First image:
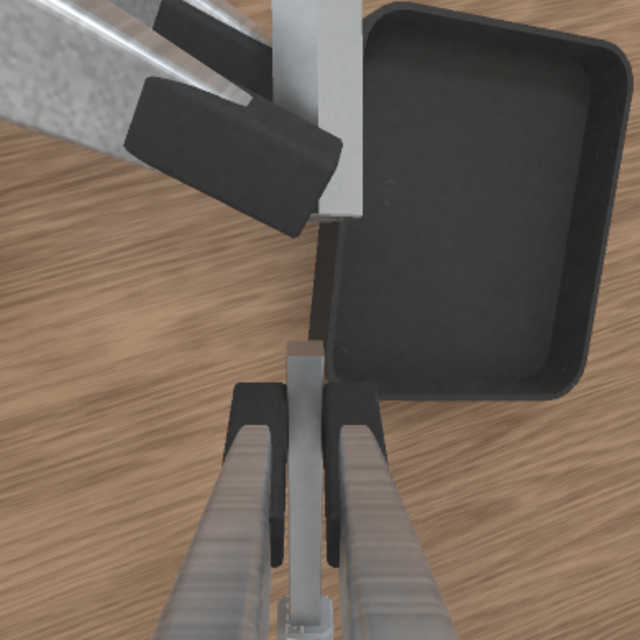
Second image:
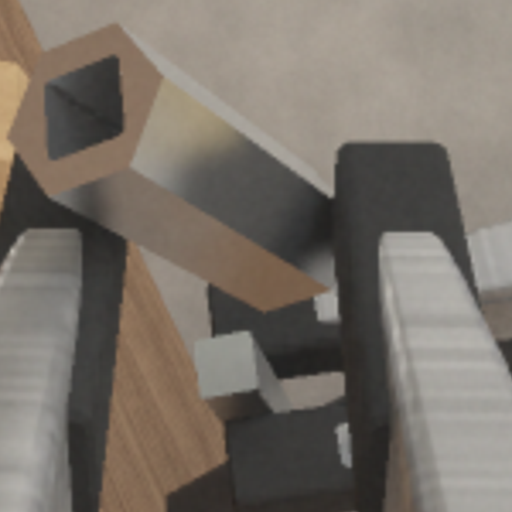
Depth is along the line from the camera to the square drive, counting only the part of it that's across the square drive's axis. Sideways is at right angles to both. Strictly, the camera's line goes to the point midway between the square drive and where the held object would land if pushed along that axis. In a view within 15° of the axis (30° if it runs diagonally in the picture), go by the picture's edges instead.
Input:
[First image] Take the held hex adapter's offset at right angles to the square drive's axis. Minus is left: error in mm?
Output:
2.0 mm

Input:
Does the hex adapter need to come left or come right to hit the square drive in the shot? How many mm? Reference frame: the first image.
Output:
Left, 2.0 mm

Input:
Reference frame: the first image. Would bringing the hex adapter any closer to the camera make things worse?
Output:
Yes

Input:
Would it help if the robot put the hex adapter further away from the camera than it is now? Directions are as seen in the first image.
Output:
Yes

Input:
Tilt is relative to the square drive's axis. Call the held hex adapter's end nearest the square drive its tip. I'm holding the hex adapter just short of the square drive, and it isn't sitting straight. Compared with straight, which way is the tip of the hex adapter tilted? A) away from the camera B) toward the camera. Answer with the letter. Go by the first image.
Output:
B

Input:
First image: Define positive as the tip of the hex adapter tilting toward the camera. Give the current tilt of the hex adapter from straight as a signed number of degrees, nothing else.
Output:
18

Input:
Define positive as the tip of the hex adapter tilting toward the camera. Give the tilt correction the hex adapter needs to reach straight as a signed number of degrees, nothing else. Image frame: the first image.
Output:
-18
